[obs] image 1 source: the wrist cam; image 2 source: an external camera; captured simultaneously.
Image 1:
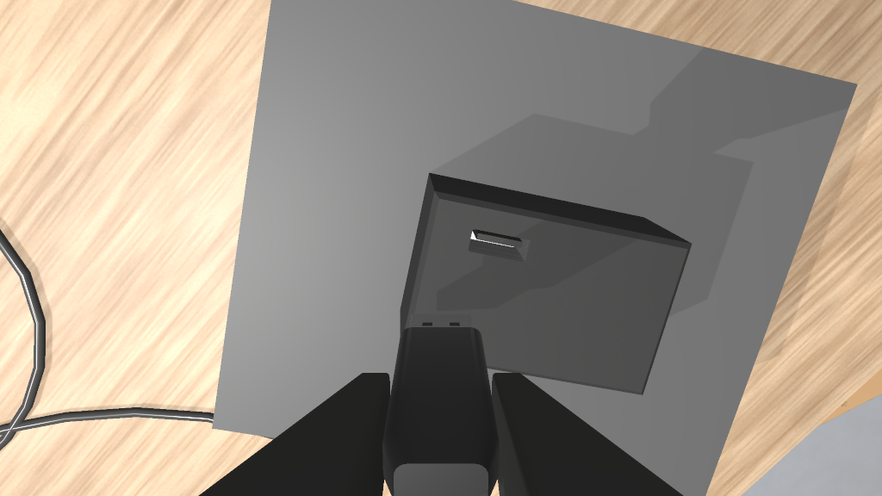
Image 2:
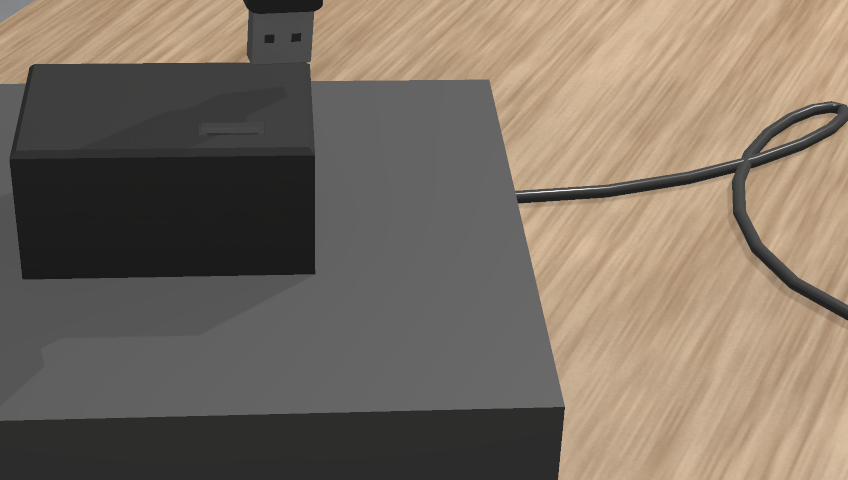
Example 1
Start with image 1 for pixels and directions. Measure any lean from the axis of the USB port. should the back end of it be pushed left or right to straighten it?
right
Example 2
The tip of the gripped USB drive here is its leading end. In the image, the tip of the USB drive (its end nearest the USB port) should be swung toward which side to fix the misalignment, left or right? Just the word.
left
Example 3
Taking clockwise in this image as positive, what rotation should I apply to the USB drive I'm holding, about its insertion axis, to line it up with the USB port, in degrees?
+12°
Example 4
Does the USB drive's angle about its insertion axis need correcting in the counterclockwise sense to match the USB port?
No.
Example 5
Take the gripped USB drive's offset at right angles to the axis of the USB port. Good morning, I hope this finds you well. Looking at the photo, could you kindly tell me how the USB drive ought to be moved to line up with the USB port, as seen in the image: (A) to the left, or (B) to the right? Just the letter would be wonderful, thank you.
B
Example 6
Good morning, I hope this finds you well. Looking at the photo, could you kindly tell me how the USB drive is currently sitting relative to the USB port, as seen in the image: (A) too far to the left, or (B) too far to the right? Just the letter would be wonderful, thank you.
A
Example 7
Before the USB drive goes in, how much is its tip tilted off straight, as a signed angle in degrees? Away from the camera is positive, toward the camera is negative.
+2°
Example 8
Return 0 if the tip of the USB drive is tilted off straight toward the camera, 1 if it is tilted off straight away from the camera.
1
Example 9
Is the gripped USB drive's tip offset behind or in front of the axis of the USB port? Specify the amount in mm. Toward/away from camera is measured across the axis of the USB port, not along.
10 mm behind
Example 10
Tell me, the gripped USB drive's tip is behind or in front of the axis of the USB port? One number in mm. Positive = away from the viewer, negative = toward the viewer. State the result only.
+10
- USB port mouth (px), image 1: [499, 245]
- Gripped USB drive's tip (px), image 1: [441, 324]
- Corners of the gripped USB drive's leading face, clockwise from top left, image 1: [411, 313], [470, 313], [470, 334], [411, 334]
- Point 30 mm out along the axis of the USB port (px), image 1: [527, 293]
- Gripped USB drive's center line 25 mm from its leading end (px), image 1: [441, 380]
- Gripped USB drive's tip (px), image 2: [278, 59]
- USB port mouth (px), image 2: [232, 128]
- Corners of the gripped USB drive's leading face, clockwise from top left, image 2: [246, 55], [305, 52], [311, 62], [251, 66]
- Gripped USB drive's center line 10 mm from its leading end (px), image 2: [281, 12]
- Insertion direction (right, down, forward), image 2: [-0.03, 0.84, 0.55]
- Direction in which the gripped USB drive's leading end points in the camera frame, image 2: [-0.09, 0.84, 0.54]
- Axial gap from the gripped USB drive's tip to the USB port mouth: 6 mm
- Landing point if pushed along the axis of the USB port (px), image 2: [279, 85]
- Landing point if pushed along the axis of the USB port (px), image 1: [439, 313]
